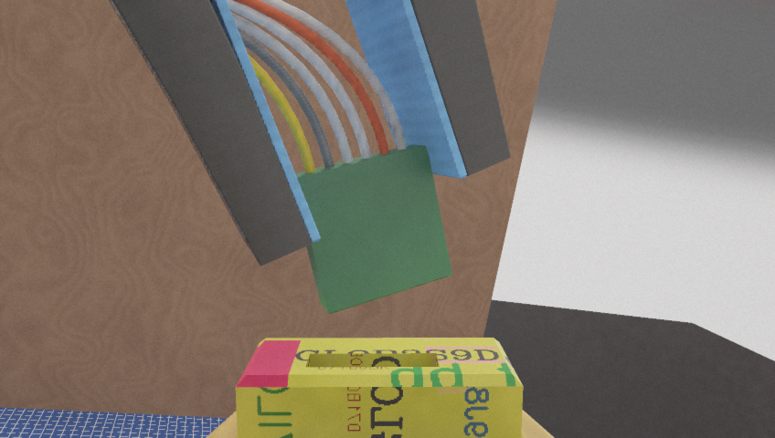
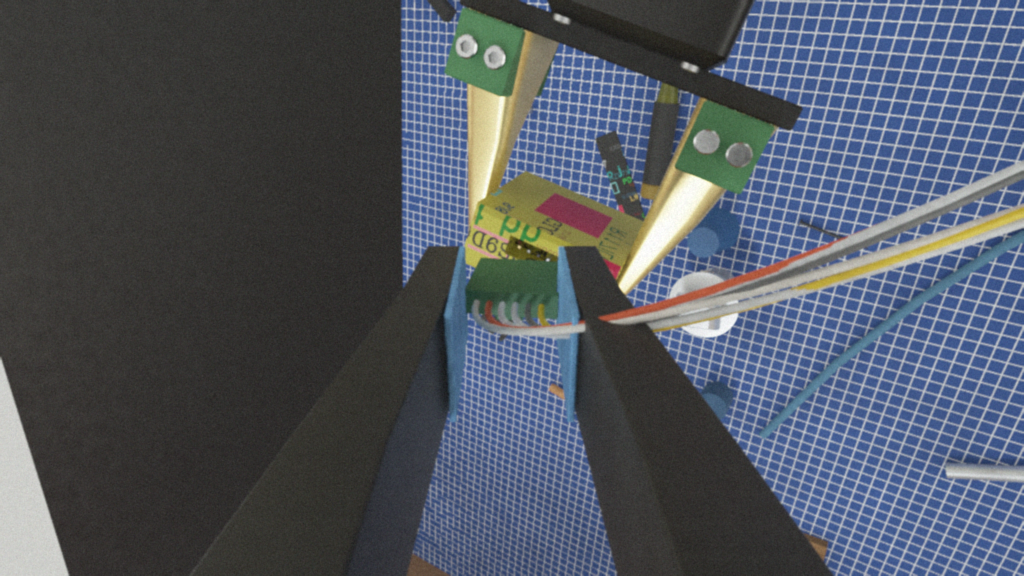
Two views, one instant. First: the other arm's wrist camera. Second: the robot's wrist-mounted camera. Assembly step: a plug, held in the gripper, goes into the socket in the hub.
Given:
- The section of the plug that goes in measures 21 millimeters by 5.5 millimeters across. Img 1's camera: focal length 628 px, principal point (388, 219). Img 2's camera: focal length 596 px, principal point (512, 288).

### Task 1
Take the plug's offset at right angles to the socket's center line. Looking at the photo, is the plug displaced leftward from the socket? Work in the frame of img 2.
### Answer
Yes
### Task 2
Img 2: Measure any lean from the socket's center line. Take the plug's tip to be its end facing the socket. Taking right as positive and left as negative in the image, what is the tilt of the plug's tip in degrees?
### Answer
-13°
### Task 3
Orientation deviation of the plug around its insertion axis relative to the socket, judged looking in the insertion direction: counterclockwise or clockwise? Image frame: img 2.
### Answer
counterclockwise
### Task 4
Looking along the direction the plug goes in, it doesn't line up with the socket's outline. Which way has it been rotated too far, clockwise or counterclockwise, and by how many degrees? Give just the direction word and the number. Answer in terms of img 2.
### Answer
counterclockwise 18
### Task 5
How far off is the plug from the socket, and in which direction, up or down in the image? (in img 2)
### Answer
1.5 mm up
